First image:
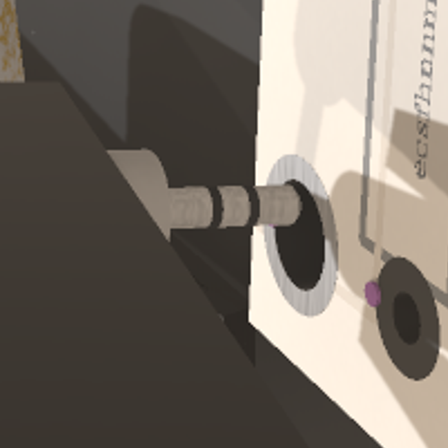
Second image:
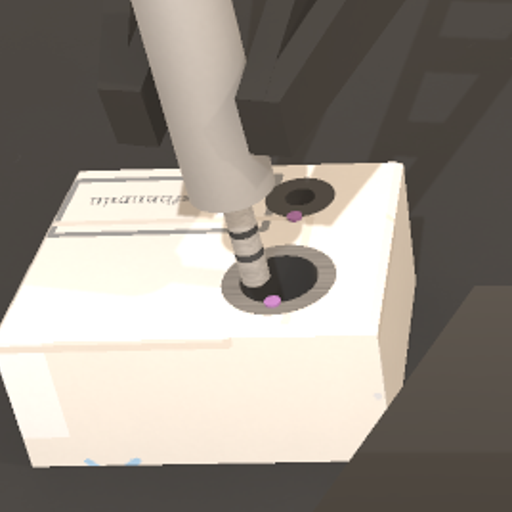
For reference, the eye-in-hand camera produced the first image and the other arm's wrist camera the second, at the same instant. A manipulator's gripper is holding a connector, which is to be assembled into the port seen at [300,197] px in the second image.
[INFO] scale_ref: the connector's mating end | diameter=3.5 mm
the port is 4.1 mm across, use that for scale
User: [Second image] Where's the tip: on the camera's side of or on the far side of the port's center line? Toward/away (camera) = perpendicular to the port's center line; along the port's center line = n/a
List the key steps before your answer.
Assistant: The second image: tip at (256, 281), port at (300, 197)
The first image: tip at (294, 204), port at (406, 318)
Let g be the gap along the axis, d the offset away from the second image's camera, and s the offset to the right in the second image
s ≈ -7.3 mm
In the second image it looks -9.4 mm out along the axis: 0.84 g + 0.54 d + 0.01 s = -9.4
In the first image it looks 7.8 mm out along the axis: 0.87 g - 0.48 d + 0.11 s = 7.8
Solving: g = 0.2 mm, d = -17.6 mm
=> camera's side
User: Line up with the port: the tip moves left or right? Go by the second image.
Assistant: right
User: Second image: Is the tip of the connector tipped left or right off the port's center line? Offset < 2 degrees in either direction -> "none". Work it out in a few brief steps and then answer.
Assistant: Tip at (256, 281)
30 mm back along its center line: (200, 68)
If it were straight, that would be at (216, 65)
The difference has a component of 16.2 px left
At about 9.16 px/mm, that's 16.2 / 9.16 = 1.8 mm
Its back end leans asin(1.8 / 30) = 3° that way, so its tip points right
=> right
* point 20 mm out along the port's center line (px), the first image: (170, 346)
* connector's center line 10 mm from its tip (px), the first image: (190, 207)
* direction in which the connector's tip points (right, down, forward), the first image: [0.96, 0.02, 0.27]
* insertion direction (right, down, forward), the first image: [0.96, -0.04, 0.28]
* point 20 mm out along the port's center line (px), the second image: (279, 65)
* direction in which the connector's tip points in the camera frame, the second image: [0.11, 0.81, 0.58]
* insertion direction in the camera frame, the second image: [0.05, 0.82, 0.57]
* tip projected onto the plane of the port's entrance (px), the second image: (257, 282)
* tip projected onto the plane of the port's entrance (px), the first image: (296, 204)
